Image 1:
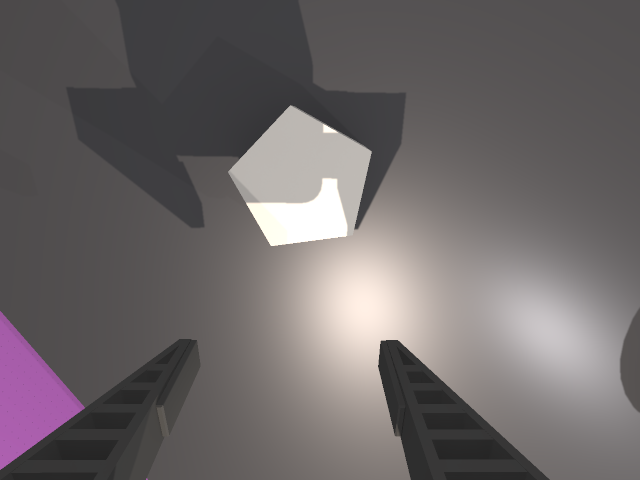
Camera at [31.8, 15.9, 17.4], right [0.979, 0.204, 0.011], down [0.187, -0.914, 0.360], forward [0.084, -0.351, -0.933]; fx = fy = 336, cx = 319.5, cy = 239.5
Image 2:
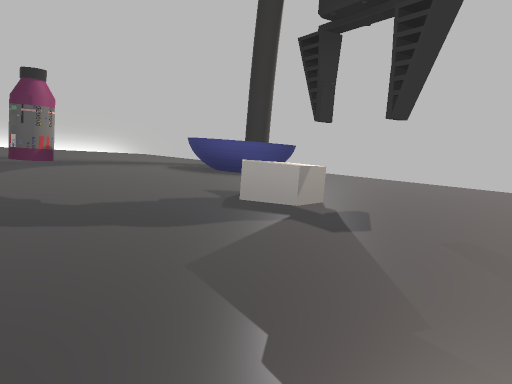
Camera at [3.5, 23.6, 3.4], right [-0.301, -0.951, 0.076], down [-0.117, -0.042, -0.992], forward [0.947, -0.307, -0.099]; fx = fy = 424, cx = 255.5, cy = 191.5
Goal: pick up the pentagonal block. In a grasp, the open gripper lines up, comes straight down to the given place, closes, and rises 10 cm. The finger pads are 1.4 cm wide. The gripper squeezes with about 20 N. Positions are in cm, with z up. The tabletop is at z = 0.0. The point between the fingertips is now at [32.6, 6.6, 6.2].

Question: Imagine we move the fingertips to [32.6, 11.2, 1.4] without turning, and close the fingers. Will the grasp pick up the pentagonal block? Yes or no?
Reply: Yes

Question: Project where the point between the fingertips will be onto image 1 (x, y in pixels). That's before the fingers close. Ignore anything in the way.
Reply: [314, 212]

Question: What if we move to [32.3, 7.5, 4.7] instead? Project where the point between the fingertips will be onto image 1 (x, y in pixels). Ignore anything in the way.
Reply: [289, 312]

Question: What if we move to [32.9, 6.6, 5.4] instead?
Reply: [298, 342]

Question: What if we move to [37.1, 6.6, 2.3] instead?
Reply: [378, 316]

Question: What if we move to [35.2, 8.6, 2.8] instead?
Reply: [354, 282]

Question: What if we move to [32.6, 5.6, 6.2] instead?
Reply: [285, 372]

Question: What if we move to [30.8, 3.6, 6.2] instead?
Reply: [237, 399]

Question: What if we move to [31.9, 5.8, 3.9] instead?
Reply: [276, 330]
